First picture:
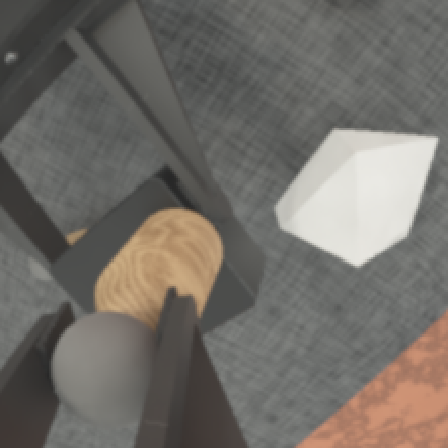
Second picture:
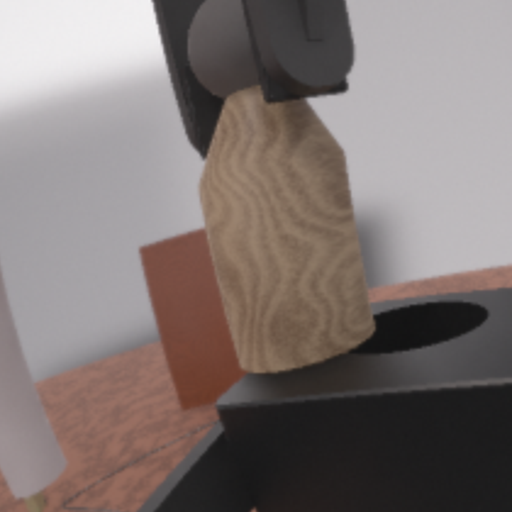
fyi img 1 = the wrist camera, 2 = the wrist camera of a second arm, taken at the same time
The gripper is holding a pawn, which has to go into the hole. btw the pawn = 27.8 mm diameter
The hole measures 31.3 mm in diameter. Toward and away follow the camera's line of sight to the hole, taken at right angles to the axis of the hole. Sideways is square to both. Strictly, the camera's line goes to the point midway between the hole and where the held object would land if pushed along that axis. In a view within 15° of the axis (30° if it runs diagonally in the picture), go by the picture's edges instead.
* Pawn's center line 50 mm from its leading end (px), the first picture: [125, 341]
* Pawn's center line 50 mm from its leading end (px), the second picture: [260, 90]
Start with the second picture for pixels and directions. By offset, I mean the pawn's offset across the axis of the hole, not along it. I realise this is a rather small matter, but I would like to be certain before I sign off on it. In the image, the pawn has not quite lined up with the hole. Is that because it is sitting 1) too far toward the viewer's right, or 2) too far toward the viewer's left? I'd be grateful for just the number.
2
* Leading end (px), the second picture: [307, 345]
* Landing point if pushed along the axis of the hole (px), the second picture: [308, 348]
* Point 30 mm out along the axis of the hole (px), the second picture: [387, 174]
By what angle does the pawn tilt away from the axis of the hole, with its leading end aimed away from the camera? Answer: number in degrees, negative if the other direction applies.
0
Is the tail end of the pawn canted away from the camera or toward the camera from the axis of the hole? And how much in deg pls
0°
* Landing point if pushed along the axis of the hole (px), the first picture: [179, 248]
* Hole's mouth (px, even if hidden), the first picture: [152, 295]
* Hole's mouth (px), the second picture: [411, 324]
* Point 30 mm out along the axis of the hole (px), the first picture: [122, 346]
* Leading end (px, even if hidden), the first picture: [179, 249]
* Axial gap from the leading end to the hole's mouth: 0.7 mm
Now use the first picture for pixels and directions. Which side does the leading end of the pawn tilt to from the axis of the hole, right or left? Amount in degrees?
0°
